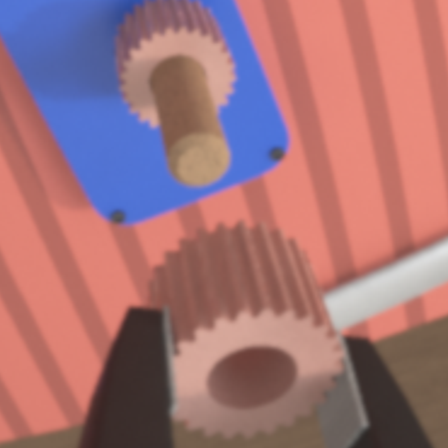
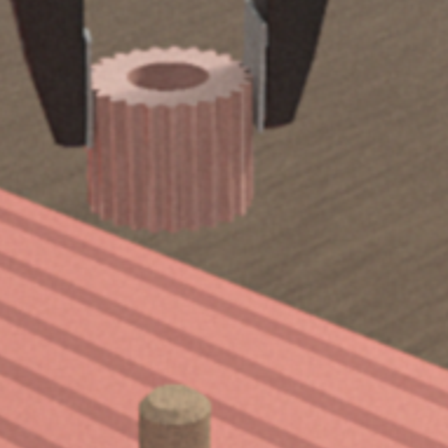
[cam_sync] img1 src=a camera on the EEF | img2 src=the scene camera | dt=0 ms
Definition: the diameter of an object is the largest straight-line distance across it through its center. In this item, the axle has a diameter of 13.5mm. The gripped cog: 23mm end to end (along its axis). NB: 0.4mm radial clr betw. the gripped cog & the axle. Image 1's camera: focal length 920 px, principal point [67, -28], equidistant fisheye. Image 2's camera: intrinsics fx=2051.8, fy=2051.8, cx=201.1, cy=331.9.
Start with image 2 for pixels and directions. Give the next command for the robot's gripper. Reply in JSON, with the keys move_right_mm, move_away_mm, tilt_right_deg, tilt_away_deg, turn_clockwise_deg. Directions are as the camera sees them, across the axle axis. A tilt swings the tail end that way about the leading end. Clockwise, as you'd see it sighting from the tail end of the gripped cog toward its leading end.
{"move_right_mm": 0.0, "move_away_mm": 0.0, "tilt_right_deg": 0, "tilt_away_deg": 0, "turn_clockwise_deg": 0}
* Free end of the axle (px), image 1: [199, 165]
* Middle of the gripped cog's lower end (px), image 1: [230, 286]
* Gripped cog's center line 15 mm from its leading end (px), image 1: [244, 344]
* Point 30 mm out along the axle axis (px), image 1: [221, 252]
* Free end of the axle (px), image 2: [174, 397]
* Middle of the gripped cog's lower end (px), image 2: [170, 198]
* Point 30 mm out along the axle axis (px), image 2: [171, 250]
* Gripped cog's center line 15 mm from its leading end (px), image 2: [168, 118]
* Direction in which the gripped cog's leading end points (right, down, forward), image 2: [0.01, 0.89, 0.46]
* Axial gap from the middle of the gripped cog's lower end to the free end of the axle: 40.1 mm
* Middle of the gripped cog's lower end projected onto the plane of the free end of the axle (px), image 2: [173, 397]
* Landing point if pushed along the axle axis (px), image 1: [199, 165]
